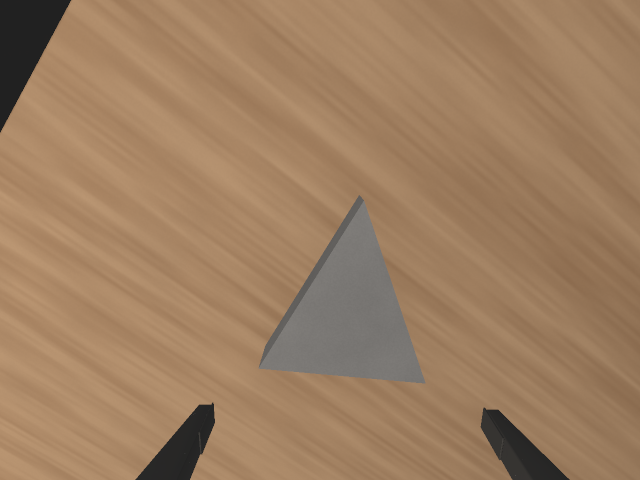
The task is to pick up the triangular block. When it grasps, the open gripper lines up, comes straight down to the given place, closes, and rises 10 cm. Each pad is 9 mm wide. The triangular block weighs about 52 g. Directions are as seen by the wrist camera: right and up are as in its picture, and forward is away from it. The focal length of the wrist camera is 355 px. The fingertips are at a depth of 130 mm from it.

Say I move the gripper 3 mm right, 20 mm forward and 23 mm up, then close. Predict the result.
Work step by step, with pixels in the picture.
Open fingertips: (234, 334) and (465, 337)
Their height above the table: 23 mm
Way in: clear.
Between the pads: nothing. They close 3 mm short of it.
Answer: The fingers miss it, and close on air.

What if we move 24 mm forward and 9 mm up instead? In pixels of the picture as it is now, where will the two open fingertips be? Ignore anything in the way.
(230, 365) and (456, 369)

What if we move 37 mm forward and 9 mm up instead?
(236, 355) and (445, 358)

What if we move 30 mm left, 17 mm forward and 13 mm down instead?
(153, 425) and (390, 429)

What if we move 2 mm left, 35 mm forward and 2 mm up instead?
(231, 371) and (441, 375)
